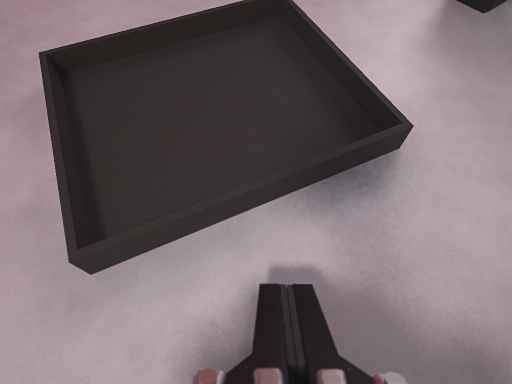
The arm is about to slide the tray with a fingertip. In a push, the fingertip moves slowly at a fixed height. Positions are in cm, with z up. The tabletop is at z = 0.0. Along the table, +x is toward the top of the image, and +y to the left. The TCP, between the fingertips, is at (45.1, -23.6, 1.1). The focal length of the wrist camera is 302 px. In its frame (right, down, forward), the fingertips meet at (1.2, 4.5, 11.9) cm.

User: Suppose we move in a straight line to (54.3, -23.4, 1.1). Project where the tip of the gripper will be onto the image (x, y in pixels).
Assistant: (273, 130)

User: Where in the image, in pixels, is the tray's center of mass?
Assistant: (211, 104)

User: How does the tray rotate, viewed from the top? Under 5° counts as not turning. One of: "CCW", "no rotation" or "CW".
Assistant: CCW

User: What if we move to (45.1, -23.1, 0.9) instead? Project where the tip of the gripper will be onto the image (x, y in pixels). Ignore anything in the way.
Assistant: (271, 307)

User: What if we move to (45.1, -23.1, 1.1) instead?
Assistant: (271, 306)

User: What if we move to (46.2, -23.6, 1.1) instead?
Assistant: (283, 280)

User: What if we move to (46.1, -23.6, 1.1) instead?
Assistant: (284, 283)
